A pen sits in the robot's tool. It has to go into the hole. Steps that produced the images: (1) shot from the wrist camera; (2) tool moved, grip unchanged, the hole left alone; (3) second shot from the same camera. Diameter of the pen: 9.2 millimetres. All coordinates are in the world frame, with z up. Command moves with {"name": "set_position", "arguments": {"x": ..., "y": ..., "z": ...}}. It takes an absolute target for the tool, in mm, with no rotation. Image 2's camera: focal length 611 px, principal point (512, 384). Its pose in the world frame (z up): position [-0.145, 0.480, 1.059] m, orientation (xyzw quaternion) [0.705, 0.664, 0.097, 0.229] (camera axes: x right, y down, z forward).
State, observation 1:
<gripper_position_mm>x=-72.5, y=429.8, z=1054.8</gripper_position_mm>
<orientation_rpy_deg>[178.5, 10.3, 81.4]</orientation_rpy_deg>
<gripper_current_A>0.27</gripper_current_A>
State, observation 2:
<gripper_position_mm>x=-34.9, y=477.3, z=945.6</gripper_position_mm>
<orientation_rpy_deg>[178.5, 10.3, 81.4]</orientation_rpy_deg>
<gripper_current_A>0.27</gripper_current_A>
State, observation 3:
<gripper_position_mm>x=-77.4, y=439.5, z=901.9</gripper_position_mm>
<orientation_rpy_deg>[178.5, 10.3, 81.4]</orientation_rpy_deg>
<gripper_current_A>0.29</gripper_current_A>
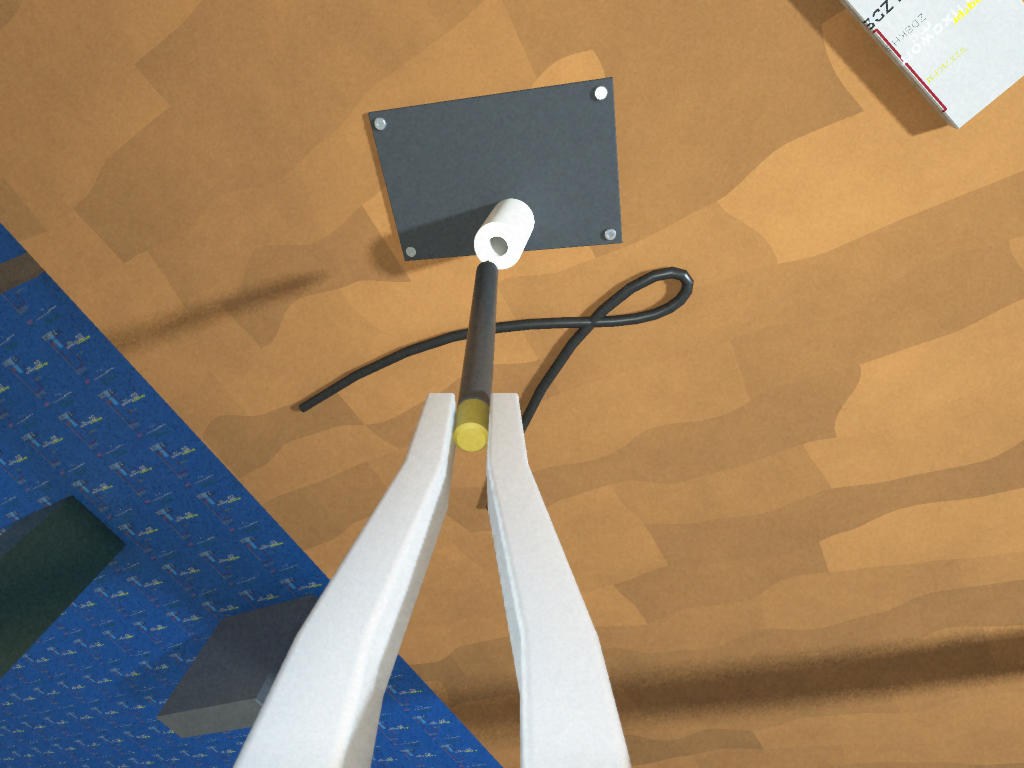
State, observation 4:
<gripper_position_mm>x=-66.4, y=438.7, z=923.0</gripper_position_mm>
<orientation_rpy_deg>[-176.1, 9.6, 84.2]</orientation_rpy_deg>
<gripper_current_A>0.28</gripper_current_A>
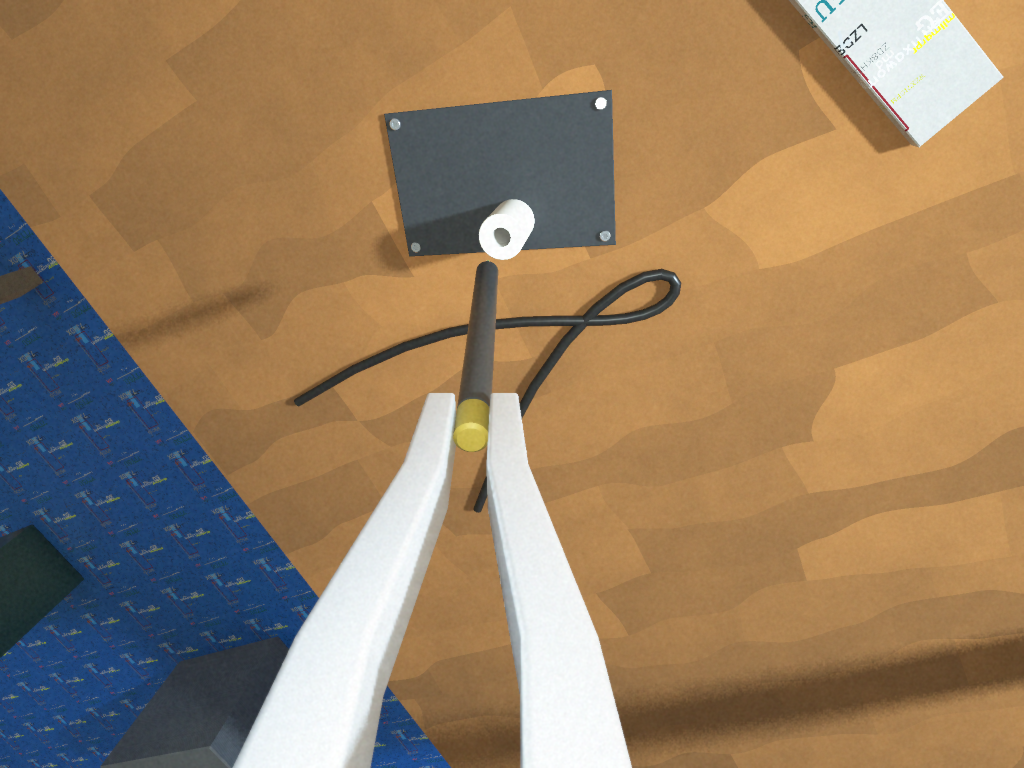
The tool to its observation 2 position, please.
{"name": "set_position", "arguments": {"x": -34.9, "y": 477.3, "z": 945.6}}
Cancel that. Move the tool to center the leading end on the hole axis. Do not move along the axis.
{"name": "set_position", "arguments": {"x": -66.7, "y": 436.7, "z": 923.0}}
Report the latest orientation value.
[-176.1, 9.6, 84.2]
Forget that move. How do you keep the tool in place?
{"name": "set_position", "arguments": {"x": -66.4, "y": 438.7, "z": 923.0}}
